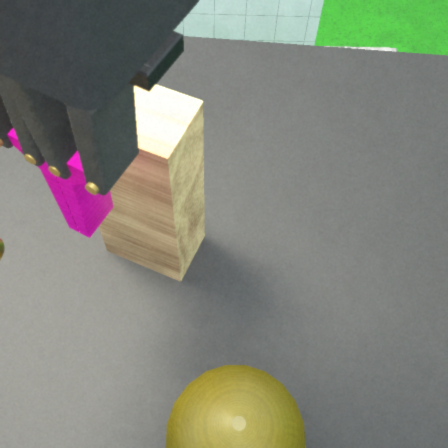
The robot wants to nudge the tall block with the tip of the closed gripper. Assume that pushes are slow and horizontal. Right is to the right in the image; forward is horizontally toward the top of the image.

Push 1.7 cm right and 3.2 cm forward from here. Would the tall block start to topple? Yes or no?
Yes

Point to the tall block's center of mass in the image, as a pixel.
[146, 188]
